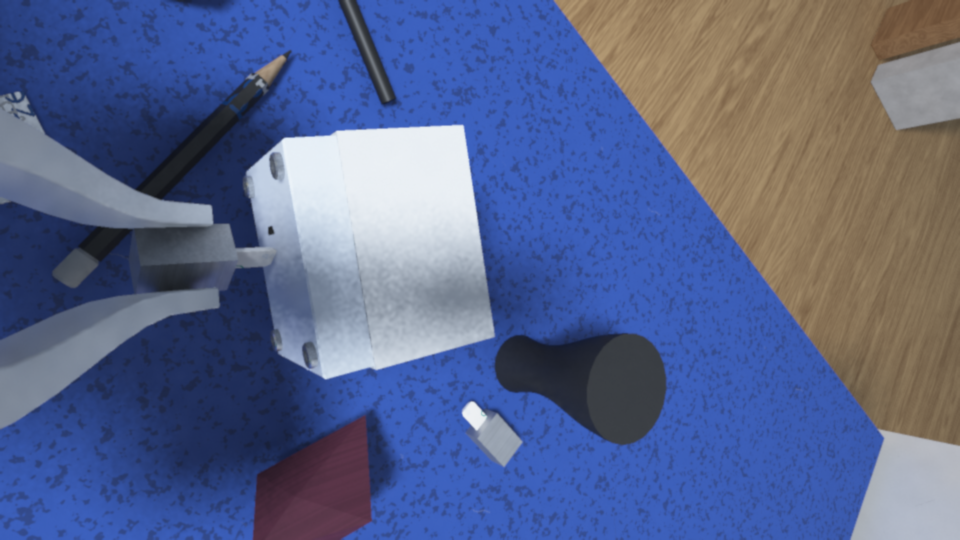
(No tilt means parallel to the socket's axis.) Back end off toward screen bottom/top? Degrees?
Toward screen top, 6°
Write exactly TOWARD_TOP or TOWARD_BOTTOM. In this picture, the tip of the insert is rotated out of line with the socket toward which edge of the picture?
TOWARD_BOTTOM
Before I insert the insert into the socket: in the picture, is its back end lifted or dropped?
Lifted
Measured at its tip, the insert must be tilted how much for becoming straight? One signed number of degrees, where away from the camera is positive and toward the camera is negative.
-7°
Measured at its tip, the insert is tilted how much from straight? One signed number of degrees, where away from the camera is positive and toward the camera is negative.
+7°
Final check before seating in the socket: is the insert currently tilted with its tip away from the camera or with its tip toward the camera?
It is tilted with its tip 7° away from the camera.
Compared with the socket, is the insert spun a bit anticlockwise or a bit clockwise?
anticlockwise
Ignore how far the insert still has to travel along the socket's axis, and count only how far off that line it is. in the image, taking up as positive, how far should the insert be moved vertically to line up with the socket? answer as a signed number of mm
+7 mm
